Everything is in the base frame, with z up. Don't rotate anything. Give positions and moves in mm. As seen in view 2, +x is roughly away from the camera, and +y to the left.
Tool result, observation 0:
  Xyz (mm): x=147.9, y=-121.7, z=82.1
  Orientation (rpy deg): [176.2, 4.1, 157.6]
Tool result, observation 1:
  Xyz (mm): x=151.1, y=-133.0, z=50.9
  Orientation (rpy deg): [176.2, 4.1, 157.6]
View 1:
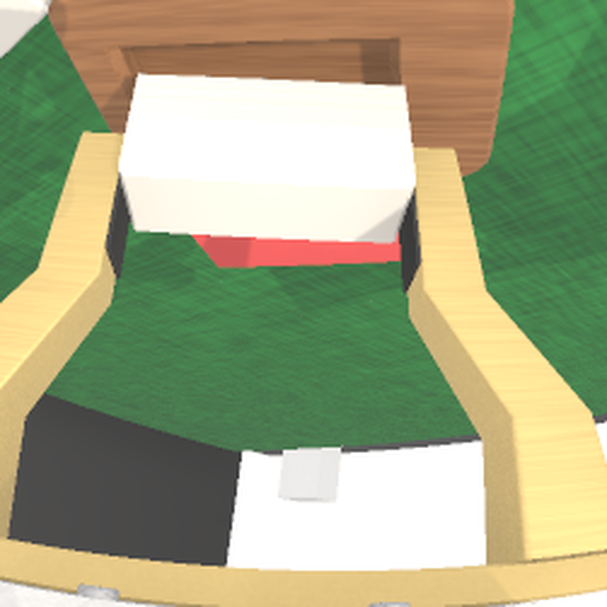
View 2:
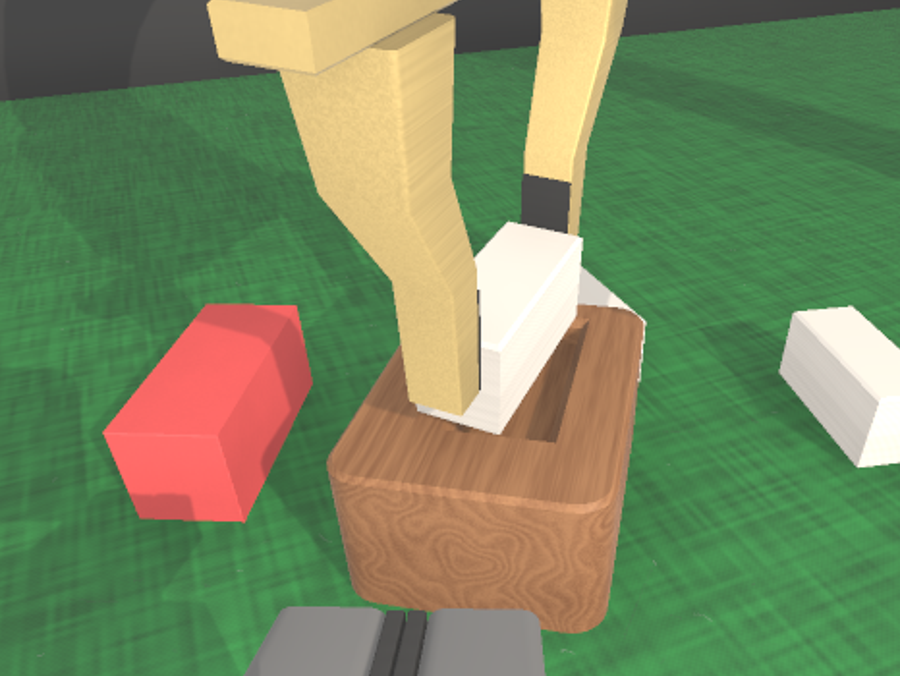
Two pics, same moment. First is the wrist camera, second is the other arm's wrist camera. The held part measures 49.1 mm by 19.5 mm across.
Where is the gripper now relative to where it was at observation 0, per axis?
x=3.2, y=-11.3, z=-31.2

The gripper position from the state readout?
x=151.1, y=-133.0, z=50.9
